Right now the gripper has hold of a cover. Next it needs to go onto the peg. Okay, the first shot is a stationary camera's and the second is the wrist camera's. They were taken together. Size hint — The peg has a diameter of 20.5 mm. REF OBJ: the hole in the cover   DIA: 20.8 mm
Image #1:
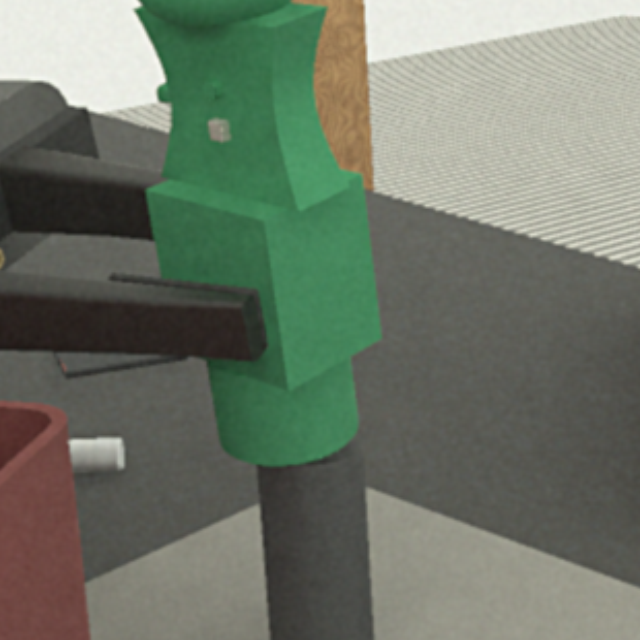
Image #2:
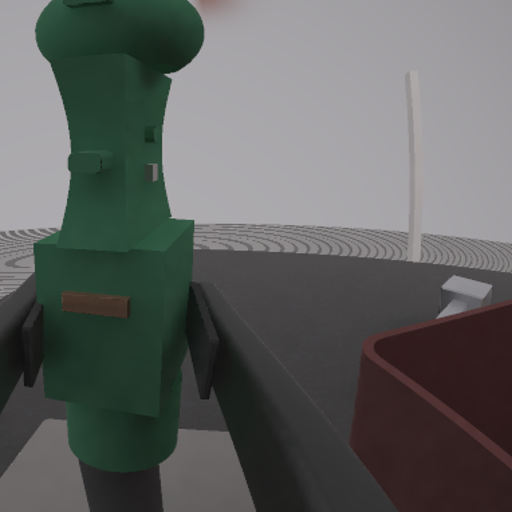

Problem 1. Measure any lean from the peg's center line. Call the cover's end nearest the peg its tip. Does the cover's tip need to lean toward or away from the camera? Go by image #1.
It needs to lean toward the camera.
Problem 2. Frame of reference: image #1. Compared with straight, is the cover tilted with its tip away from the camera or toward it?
It's tilted with its tip away from the camera.
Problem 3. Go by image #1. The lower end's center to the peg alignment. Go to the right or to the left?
right
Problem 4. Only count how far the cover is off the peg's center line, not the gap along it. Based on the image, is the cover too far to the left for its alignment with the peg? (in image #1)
Yes
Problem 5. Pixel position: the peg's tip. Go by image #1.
(309, 443)
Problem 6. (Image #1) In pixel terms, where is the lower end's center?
(288, 430)
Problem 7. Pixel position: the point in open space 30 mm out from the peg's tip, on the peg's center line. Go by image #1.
(299, 292)
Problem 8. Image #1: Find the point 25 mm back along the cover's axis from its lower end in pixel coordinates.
(271, 311)
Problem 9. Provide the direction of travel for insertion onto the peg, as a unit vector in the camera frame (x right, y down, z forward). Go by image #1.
[0.08, 0.96, 0.27]
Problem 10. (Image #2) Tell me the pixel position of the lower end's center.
(122, 438)
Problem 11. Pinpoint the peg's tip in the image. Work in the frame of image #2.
(115, 441)
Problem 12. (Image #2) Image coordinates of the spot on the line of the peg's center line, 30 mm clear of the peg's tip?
(98, 332)
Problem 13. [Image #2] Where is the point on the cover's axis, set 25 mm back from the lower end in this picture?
(123, 344)
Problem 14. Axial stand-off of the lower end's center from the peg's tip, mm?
3 mm
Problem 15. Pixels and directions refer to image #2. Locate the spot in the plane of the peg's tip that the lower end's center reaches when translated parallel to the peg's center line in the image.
(124, 447)
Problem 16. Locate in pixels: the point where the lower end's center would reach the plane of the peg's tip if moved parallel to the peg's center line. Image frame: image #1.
(289, 445)
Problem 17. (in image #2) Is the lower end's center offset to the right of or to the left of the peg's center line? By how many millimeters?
2 mm right
